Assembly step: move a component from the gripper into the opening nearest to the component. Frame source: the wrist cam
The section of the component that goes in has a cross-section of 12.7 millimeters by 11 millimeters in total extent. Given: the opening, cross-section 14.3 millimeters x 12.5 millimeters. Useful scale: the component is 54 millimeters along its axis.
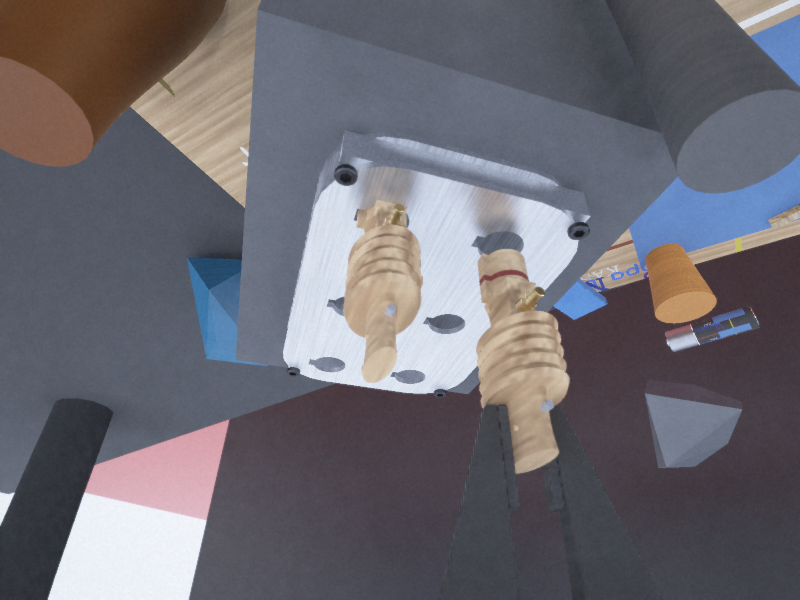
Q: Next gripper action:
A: It's lined up and straight, so push it straight in.
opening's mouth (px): (500, 247)
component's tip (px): (504, 261)
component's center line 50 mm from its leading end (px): (530, 444)
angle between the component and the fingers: 0°
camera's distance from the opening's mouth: 13.9 cm
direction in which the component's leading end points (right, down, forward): [0.01, -0.81, 0.59]
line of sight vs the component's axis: 50°
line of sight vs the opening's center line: 49°
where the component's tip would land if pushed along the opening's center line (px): (501, 246)
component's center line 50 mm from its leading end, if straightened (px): (530, 444)
